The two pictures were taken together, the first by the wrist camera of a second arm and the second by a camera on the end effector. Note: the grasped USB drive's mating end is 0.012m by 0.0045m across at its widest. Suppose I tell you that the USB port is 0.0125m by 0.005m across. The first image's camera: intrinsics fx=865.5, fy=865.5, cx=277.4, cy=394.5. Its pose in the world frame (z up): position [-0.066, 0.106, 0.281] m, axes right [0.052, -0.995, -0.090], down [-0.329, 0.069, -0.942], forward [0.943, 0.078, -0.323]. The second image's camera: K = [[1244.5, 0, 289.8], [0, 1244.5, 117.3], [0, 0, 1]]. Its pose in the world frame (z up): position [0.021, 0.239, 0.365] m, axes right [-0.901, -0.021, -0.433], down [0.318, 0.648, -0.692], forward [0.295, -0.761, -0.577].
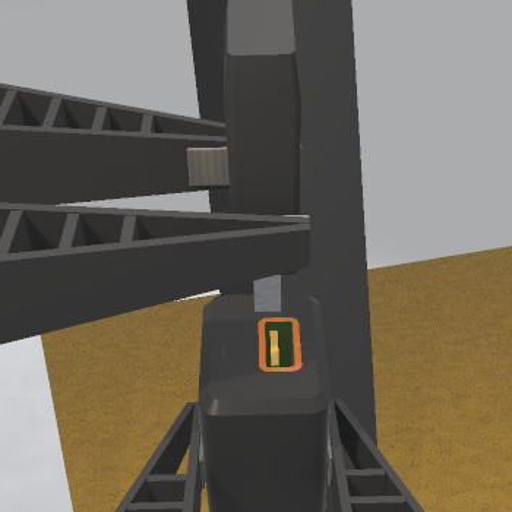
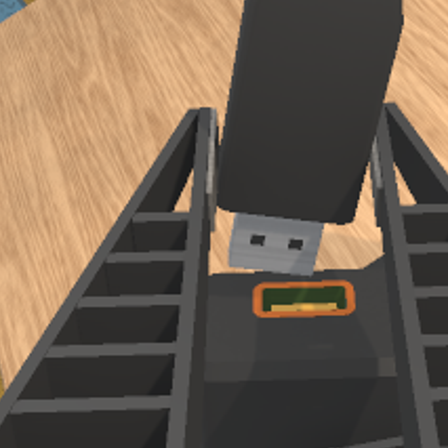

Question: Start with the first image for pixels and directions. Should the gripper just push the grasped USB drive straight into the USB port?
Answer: No. Tilt the grasped USB drive's tail end 11 deg to the far side, pivoting on its tip. Move the grasped USB drive 2 mm right and 5 mm to the near side. Then push it straight in.
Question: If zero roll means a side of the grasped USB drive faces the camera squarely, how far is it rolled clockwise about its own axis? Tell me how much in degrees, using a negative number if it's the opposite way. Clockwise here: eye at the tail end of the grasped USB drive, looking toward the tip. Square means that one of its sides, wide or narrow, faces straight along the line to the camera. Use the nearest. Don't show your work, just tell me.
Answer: 0
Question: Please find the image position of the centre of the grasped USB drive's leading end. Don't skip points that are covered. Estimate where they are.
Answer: [267, 286]
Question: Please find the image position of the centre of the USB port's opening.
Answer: [279, 343]
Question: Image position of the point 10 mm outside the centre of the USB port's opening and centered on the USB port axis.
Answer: [279, 298]
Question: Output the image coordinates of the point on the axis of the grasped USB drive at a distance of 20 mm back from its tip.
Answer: [264, 197]
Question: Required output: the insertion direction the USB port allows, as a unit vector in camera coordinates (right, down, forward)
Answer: [0.01, 0.73, 0.68]
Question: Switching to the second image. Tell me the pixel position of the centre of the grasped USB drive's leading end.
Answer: [270, 262]
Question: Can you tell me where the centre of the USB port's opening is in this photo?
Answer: [303, 299]
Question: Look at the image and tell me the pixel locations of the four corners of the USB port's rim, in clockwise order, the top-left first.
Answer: [261, 288], [345, 286], [347, 309], [261, 312]
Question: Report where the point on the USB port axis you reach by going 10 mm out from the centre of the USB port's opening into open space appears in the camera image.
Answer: [302, 247]
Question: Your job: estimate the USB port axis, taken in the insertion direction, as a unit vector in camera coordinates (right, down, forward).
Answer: [0.03, 0.82, 0.57]
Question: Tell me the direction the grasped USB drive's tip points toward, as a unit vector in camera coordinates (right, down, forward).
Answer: [-0.16, 0.81, 0.57]
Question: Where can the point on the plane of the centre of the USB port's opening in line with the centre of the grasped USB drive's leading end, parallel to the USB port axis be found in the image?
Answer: [272, 309]
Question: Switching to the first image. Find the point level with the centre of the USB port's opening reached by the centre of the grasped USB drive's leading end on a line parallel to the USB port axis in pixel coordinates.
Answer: [267, 327]
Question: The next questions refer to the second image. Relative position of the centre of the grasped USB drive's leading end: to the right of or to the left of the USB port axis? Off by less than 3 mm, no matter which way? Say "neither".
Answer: left
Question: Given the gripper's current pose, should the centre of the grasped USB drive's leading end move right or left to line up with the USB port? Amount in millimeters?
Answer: 5 mm right
